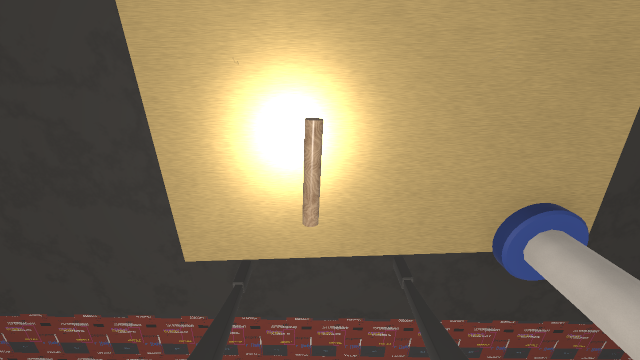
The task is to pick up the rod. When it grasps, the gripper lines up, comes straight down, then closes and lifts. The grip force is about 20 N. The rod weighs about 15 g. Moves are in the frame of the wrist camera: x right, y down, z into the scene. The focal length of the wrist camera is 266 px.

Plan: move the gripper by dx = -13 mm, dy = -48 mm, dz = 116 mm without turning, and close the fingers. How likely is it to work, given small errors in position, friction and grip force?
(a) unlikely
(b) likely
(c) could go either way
c
